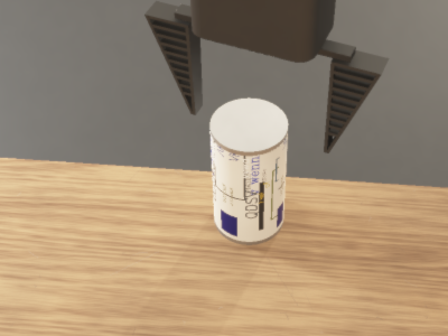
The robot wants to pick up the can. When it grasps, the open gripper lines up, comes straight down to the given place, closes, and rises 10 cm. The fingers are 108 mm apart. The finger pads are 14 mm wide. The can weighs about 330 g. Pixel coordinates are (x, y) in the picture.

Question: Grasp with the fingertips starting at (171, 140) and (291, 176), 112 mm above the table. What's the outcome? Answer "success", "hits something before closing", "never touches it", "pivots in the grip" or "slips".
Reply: slips
